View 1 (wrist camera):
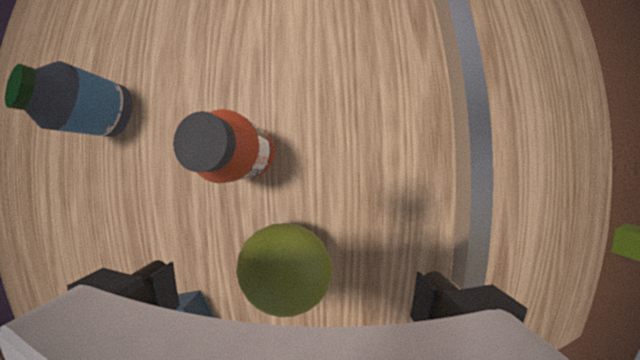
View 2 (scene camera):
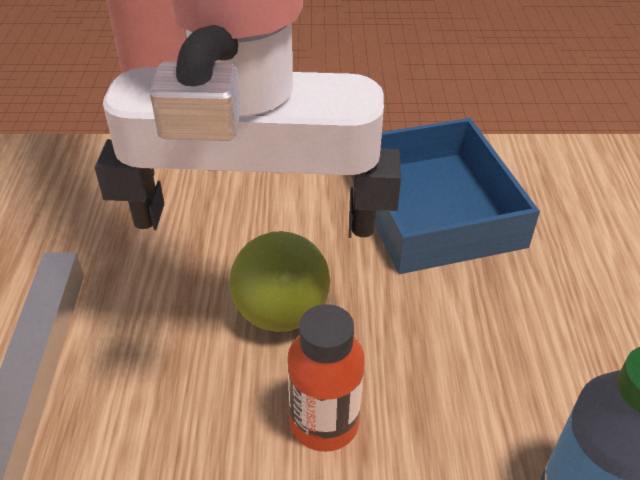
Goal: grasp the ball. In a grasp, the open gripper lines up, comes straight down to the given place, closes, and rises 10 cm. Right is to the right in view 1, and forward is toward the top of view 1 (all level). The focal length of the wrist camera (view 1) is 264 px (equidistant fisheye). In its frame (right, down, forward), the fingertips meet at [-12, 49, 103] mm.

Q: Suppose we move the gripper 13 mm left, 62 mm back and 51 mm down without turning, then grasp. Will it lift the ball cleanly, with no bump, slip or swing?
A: No
